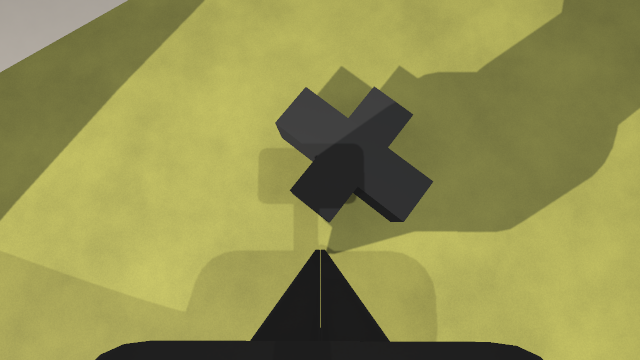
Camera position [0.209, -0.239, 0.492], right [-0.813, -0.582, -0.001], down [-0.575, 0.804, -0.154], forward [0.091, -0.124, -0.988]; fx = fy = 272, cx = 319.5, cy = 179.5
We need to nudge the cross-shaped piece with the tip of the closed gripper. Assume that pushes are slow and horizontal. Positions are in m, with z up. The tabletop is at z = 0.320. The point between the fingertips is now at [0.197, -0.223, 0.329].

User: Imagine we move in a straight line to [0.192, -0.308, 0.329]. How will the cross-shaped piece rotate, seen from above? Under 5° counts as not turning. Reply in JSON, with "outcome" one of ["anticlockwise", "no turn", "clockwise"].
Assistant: {"outcome": "anticlockwise"}

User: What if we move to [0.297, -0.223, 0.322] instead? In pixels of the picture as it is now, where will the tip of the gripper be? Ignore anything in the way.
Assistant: [194, 163]

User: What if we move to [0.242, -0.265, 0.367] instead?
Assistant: [296, 137]

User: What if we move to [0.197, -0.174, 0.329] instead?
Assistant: [269, 331]
